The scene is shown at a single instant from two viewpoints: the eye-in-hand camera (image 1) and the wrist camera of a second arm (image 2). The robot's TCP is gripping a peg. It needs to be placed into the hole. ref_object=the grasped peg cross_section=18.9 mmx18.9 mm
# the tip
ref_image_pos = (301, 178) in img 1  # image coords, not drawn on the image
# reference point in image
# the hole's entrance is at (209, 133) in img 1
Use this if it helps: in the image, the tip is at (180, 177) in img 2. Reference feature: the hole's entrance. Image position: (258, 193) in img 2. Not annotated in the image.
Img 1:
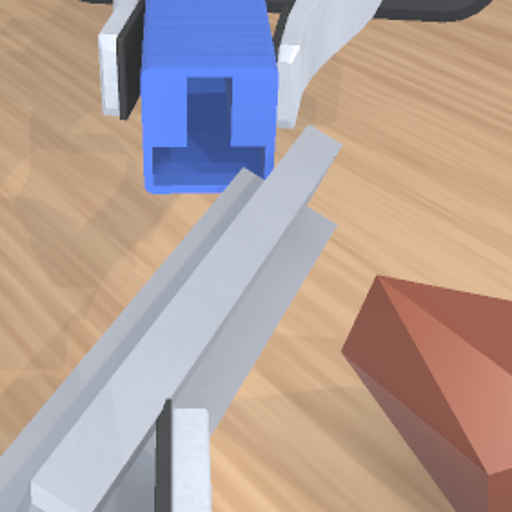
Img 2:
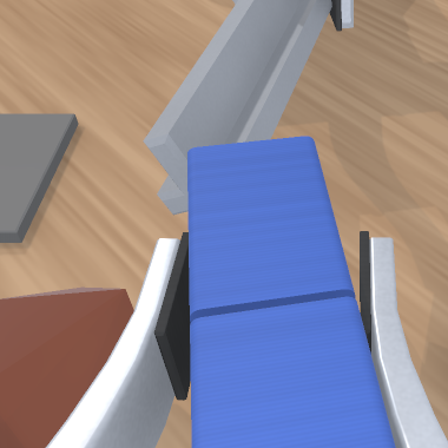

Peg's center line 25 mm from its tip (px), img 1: (254, 242)
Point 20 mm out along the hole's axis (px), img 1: (211, 188)
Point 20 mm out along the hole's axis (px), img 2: (250, 138)
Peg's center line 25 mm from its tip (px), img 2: (219, 109)
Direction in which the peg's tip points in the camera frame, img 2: [-0.17, 0.73, -0.66]
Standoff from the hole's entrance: 12.0 mm
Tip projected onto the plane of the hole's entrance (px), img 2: (180, 212)
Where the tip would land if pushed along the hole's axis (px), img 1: (295, 145)

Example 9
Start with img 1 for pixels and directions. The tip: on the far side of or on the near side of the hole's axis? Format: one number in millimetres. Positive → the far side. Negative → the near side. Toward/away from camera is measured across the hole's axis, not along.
4.8

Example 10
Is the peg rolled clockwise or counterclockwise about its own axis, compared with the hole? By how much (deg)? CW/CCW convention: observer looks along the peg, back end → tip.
24° clockwise

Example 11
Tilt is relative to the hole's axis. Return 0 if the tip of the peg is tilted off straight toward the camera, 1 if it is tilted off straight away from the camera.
1

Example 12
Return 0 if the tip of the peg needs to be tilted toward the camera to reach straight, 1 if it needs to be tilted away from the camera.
0

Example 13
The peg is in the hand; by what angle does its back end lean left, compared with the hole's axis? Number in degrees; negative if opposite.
21

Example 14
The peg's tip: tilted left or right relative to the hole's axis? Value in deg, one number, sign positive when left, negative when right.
-21

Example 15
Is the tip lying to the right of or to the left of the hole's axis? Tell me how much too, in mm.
14.8 mm right

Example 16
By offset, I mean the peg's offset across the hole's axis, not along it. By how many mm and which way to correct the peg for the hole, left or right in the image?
14.8 mm left

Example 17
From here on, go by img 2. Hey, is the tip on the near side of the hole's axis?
No

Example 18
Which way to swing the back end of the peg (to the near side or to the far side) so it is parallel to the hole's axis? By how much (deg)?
6° to the far side
